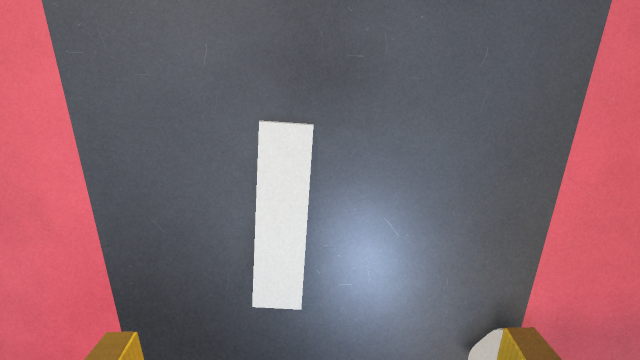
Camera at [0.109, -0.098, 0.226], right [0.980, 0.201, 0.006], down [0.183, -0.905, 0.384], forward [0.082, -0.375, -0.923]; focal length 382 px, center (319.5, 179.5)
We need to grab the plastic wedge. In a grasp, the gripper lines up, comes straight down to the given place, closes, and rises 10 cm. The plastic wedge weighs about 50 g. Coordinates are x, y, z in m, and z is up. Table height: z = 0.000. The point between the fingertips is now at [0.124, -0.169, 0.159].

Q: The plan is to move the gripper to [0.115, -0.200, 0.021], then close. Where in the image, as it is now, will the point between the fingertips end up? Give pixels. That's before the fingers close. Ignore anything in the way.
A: [293, 204]

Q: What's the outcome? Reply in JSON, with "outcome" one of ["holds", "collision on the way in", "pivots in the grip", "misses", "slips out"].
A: {"outcome": "misses"}
